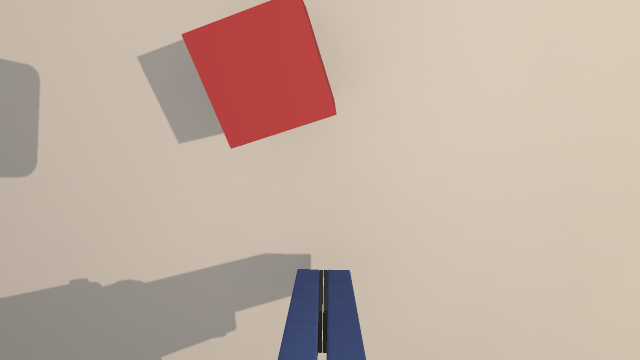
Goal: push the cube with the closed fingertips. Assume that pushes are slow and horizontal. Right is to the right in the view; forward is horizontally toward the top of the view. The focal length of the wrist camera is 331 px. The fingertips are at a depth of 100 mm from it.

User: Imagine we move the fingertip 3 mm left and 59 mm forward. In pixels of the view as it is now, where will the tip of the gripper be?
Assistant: [311, 90]

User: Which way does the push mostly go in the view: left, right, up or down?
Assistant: up

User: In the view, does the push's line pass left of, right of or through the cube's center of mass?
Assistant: Right of it

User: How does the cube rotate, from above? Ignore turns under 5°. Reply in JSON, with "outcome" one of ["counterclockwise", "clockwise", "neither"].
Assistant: {"outcome": "counterclockwise"}

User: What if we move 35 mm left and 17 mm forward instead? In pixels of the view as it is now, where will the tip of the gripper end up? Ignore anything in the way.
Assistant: [202, 238]

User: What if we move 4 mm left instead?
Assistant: [311, 289]

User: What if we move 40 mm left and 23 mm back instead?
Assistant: [201, 344]
